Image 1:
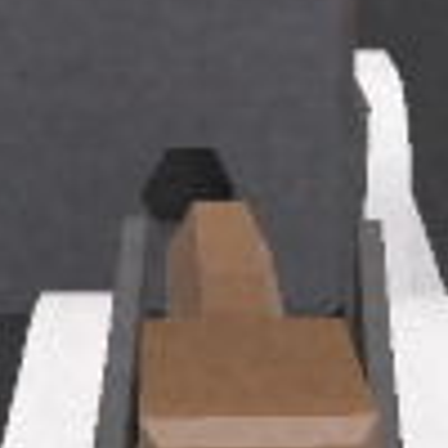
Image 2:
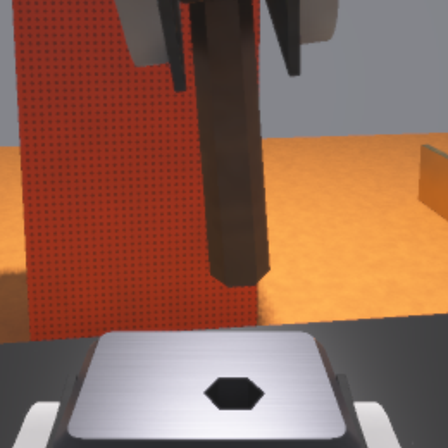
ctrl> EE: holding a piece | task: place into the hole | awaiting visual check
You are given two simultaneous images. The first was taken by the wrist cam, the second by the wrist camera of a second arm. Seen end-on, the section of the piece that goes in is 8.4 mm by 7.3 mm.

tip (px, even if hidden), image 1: (217, 247)
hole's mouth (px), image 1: (188, 193)
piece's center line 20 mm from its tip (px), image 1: (227, 325)
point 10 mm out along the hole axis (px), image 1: (199, 215)
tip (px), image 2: (240, 276)
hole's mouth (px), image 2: (234, 392)
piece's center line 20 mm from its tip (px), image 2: (230, 135)
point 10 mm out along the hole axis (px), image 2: (234, 325)
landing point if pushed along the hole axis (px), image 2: (239, 397)
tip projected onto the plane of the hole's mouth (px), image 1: (196, 205)
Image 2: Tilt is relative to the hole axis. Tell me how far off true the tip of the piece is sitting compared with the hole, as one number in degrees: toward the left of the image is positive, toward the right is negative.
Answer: -4°
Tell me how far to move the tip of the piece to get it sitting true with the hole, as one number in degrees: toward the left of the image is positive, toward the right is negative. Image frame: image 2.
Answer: 4°
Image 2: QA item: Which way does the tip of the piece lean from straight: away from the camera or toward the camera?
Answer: The tip leans 3° away from the camera.
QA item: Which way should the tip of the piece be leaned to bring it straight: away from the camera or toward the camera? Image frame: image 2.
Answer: The tip should be leaned 3° toward the camera.
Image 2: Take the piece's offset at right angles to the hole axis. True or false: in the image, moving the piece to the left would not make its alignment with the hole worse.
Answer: True
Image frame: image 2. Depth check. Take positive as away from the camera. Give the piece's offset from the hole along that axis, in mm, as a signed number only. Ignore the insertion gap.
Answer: -1.0
